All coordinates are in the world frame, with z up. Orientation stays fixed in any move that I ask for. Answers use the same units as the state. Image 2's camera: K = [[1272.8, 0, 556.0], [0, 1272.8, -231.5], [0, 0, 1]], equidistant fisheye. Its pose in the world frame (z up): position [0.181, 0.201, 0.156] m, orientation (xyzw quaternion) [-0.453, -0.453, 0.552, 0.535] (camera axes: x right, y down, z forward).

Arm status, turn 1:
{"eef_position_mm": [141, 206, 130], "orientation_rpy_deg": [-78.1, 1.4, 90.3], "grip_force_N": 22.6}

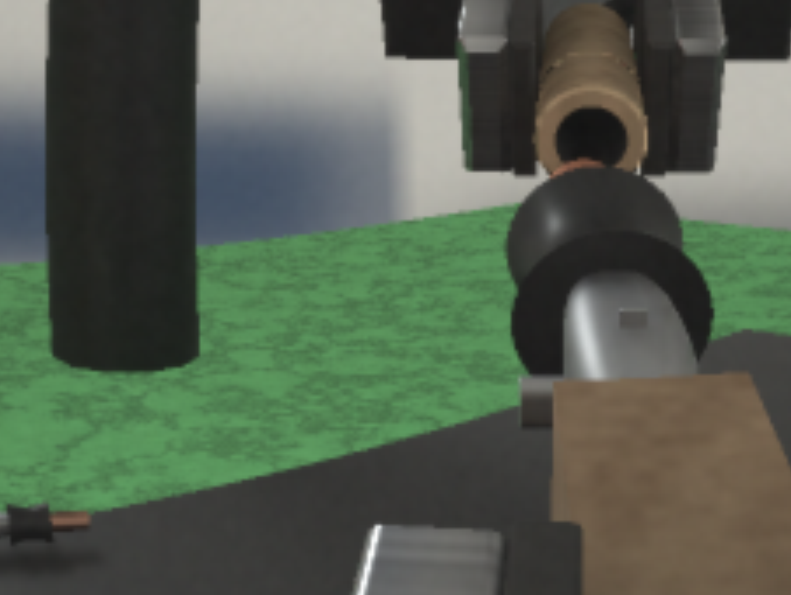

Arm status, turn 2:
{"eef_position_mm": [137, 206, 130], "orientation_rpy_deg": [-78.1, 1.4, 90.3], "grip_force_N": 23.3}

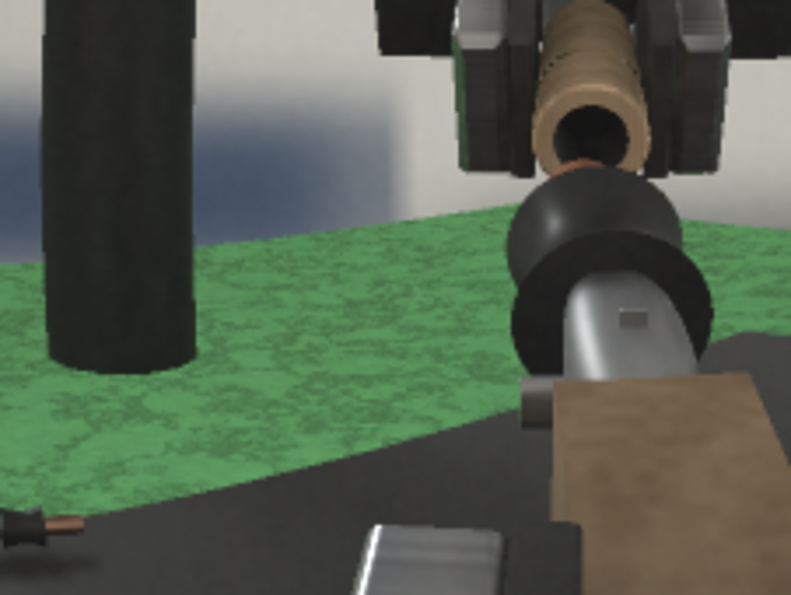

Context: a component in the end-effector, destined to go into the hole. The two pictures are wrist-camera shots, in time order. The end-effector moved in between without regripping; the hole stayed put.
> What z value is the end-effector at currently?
130 mm
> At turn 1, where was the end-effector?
[141, 206, 130]
